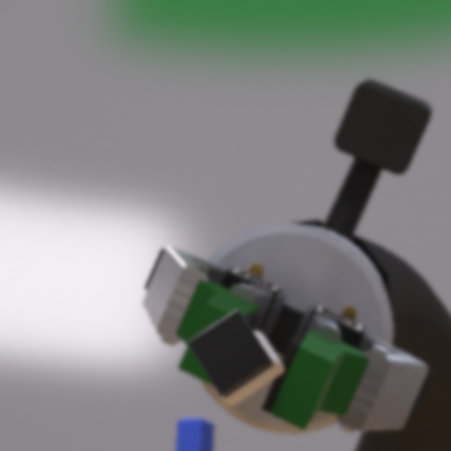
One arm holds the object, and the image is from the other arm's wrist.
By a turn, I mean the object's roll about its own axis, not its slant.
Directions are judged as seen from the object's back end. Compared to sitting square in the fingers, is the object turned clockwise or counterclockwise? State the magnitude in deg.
Counterclockwise, 32 deg
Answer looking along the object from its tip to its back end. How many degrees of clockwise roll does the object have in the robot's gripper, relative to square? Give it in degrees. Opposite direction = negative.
32
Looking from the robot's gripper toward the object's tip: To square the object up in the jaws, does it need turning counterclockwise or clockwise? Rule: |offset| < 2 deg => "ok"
Clockwise
